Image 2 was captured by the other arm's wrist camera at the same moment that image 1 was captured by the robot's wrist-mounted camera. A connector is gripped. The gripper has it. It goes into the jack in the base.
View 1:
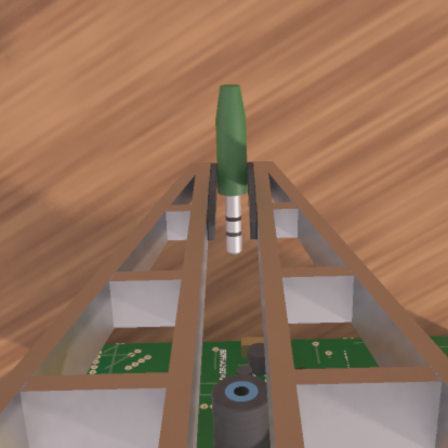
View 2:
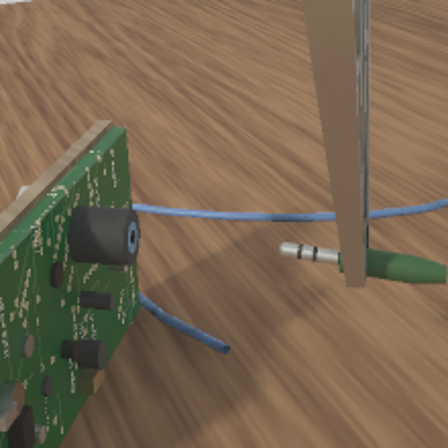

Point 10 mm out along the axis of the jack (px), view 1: (240, 356)
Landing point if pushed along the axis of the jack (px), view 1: (237, 389)
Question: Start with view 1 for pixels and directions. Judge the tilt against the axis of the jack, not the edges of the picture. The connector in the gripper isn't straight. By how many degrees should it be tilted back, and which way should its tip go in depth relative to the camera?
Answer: 6°, tip away from the camera
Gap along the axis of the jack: 36.9 mm
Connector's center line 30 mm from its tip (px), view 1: (230, 119)
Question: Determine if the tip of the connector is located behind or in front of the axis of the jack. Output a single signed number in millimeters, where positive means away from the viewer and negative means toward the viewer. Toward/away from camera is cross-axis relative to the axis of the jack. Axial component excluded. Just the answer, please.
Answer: 0.9
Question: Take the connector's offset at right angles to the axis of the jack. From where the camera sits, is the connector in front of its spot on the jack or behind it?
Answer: behind
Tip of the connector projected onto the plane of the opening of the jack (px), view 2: (133, 239)
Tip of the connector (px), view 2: (280, 248)
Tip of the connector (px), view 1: (234, 252)
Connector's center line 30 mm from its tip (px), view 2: (412, 269)
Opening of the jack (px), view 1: (241, 391)
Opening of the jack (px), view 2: (132, 237)
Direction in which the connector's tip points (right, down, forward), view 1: [0.02, 0.96, 0.27]
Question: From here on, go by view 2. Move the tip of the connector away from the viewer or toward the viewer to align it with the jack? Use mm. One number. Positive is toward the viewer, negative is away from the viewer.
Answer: 1.2
